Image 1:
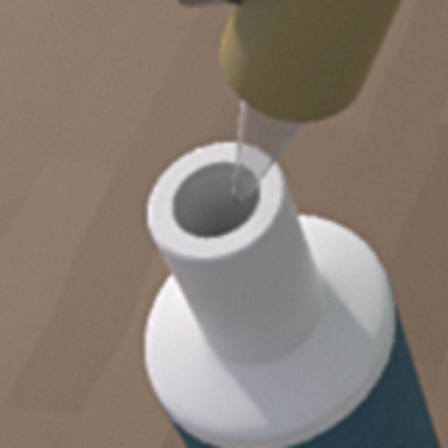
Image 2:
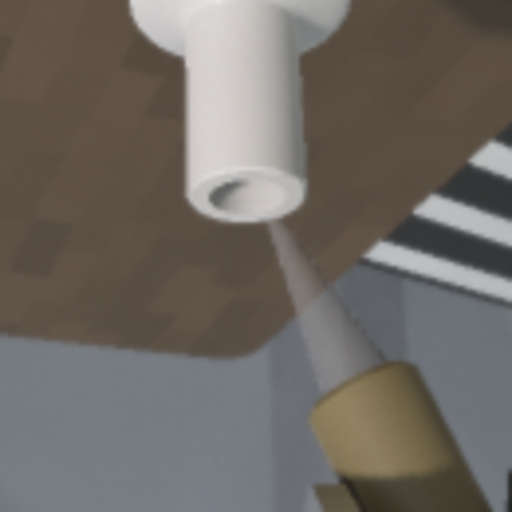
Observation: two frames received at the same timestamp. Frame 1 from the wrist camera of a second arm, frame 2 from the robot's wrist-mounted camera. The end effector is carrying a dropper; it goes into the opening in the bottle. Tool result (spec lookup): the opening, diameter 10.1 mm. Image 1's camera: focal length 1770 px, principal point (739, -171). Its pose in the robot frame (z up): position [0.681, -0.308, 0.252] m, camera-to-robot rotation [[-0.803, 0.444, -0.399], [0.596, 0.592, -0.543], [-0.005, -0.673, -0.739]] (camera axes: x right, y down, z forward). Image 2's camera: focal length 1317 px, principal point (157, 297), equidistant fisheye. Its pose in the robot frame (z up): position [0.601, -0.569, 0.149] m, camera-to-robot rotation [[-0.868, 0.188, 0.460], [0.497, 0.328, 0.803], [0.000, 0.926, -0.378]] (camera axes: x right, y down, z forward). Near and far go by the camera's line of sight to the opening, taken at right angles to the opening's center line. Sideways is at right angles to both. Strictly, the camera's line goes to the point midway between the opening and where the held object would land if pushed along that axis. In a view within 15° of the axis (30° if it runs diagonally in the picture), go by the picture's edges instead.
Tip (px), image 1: (241, 192)
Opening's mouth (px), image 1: (216, 199)
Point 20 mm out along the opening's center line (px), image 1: (174, 102)
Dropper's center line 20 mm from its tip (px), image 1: (281, 93)
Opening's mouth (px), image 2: (247, 197)
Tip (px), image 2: (273, 220)
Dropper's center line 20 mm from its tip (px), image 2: (342, 352)
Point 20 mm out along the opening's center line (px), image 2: (251, 342)
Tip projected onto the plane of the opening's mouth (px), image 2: (273, 201)
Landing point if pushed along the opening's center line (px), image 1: (246, 204)
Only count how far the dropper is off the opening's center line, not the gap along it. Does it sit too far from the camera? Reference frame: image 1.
No.
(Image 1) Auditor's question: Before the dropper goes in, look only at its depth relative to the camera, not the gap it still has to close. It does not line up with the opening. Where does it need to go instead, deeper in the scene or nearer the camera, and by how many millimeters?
Deeper in the scene, 2.4 mm
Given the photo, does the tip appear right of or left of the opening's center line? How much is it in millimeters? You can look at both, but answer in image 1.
2.8 mm right
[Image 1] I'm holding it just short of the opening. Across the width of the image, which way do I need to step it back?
To the left.
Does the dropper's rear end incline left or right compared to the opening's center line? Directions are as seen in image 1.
Right
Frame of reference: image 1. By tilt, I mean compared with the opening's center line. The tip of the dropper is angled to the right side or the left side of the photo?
It is angled to the left side.
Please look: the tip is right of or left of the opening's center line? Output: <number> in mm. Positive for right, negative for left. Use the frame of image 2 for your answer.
3.4
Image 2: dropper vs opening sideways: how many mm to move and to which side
3.4 mm, left
